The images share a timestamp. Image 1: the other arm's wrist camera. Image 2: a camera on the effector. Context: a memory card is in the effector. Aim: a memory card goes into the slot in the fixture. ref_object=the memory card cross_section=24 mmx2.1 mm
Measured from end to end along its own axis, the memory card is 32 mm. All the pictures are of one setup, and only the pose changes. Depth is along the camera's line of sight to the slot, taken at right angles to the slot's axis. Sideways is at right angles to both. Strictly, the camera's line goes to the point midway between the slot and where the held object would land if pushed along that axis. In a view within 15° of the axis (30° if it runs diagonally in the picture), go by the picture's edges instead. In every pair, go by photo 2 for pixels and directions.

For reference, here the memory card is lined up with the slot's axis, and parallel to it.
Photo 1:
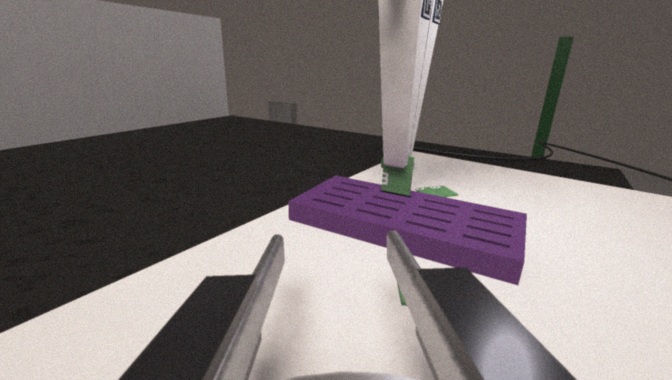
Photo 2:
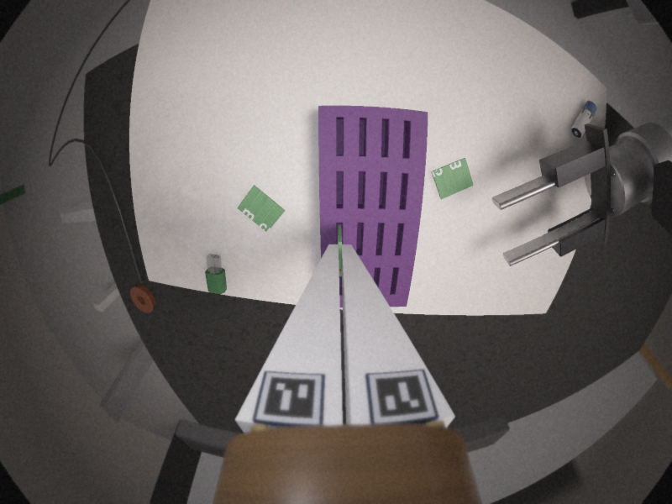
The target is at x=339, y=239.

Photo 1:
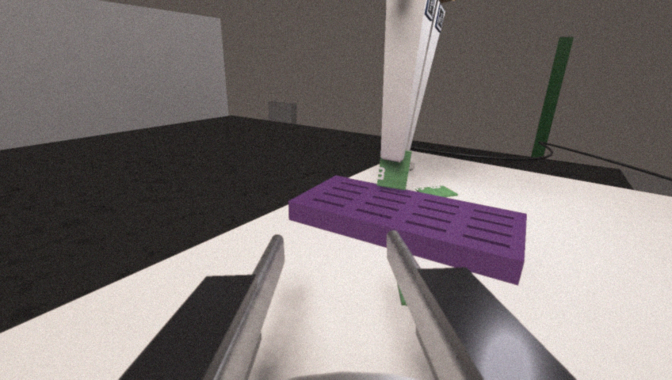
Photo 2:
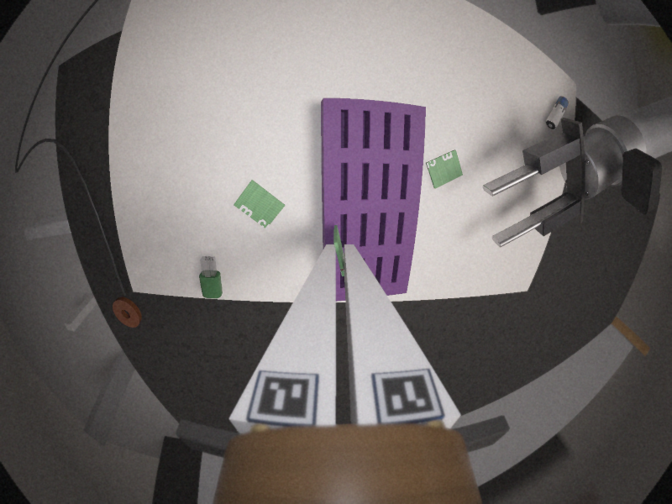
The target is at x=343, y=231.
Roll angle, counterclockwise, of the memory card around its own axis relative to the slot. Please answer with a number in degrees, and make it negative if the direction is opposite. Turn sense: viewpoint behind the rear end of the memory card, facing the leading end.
12
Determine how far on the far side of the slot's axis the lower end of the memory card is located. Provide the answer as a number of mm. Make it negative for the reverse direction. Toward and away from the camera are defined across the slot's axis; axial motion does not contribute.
3.3
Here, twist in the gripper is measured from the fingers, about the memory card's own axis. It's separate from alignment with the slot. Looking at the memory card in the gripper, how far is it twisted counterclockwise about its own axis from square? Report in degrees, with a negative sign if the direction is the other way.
12
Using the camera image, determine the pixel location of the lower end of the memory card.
x=339, y=240
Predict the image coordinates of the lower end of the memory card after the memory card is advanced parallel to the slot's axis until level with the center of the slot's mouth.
x=338, y=238
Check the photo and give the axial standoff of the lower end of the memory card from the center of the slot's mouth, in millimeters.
2.7

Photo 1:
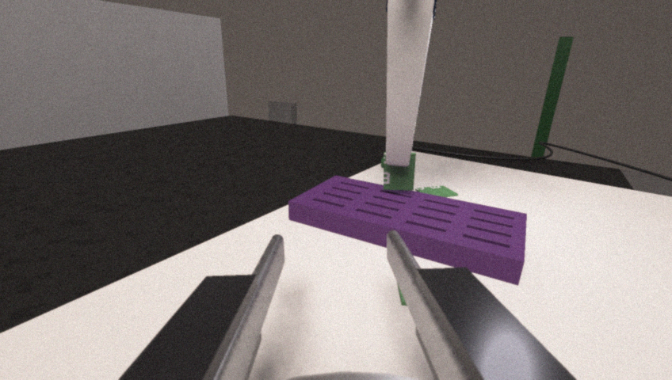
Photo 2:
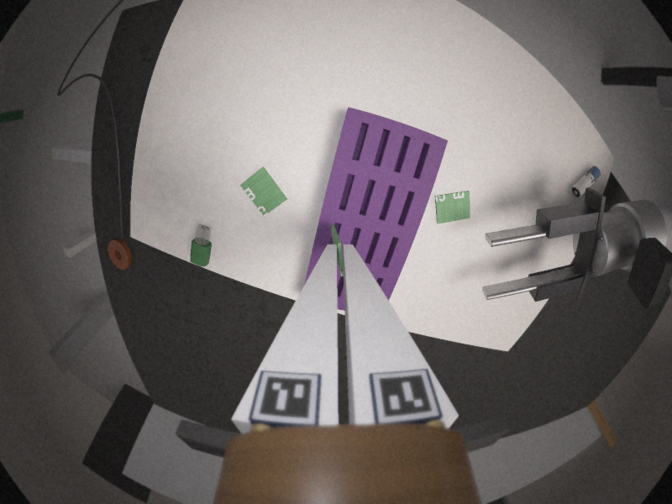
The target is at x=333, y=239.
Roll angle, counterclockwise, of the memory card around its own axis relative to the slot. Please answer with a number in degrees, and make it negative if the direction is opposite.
20
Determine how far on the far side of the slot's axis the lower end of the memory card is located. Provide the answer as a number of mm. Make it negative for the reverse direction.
-2.0
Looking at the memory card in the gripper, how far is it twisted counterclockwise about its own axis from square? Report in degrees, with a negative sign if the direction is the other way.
6
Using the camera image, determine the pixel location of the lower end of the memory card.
x=334, y=239
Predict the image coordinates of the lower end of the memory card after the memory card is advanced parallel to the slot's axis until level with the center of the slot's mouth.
x=334, y=237
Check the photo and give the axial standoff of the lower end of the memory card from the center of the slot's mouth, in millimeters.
3.6

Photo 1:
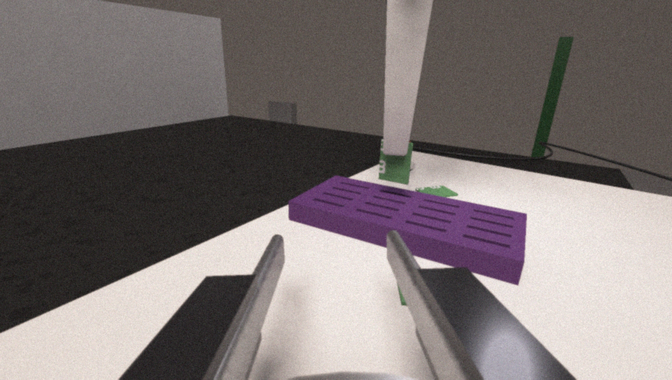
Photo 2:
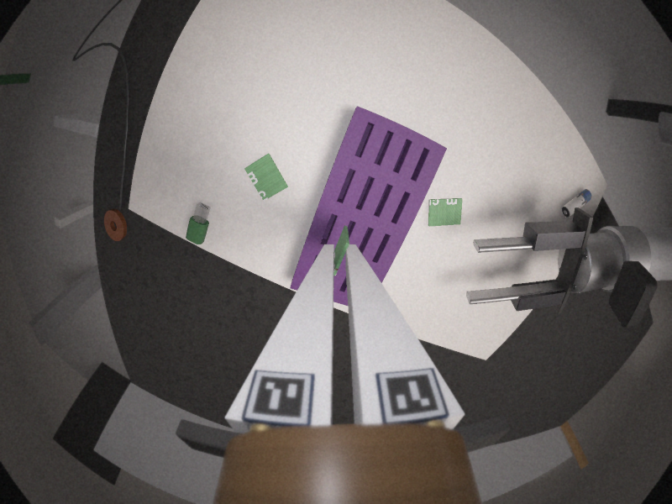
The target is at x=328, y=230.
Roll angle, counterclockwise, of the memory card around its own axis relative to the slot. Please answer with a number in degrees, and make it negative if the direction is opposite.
0
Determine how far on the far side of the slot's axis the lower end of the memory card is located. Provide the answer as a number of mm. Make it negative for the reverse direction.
2.8
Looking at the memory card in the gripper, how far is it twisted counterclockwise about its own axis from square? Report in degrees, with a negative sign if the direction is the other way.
-21
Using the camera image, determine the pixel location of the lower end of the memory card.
x=339, y=240
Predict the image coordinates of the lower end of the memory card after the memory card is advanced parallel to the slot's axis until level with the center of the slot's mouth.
x=339, y=233
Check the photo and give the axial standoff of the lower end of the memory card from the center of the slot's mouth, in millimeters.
13.0

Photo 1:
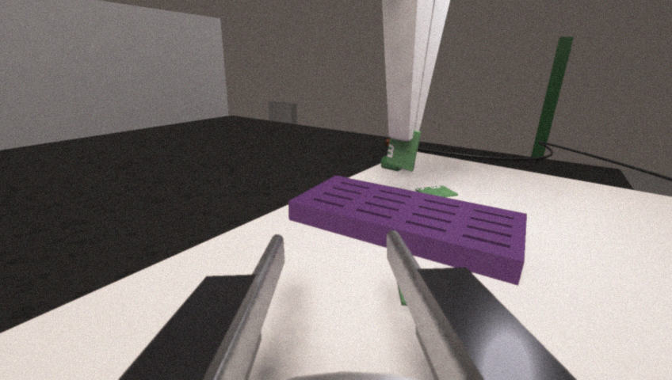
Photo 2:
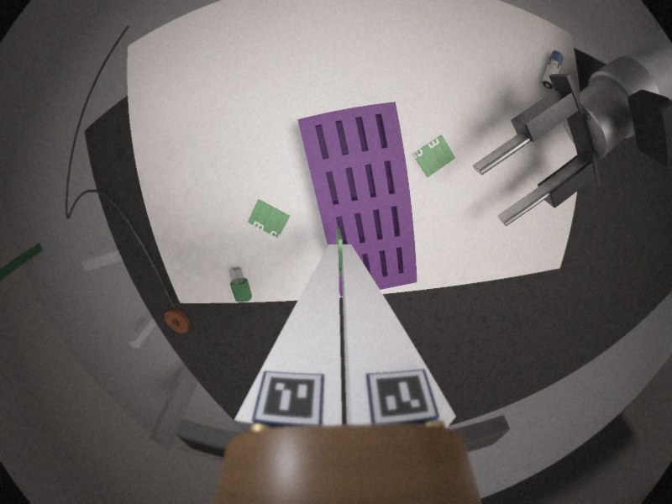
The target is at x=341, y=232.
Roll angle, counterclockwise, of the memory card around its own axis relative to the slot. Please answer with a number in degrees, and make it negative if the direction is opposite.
-12
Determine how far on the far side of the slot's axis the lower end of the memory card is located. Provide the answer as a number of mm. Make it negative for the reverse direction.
0.5
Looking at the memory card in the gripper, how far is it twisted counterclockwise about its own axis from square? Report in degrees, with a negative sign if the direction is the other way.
0
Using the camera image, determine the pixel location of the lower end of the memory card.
x=337, y=243
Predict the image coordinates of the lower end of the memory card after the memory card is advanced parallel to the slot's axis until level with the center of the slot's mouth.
x=337, y=232
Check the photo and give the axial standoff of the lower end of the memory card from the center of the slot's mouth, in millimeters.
21.9
